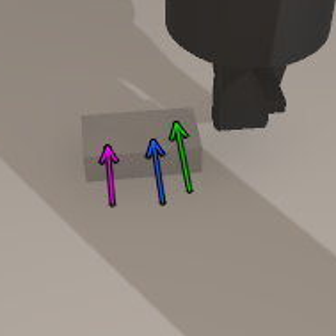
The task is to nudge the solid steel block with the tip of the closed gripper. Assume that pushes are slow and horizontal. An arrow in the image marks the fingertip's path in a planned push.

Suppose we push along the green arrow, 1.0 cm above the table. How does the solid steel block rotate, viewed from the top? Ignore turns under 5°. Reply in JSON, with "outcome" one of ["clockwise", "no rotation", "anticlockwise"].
{"outcome": "anticlockwise"}
